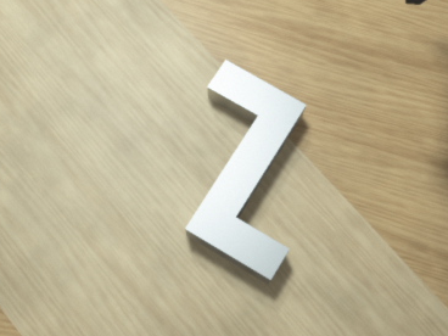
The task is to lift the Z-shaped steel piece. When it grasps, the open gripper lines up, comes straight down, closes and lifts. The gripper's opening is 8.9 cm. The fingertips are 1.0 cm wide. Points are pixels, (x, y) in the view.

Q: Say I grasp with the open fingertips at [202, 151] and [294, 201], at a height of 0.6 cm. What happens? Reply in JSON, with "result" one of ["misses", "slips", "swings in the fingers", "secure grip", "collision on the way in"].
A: {"result": "secure grip"}
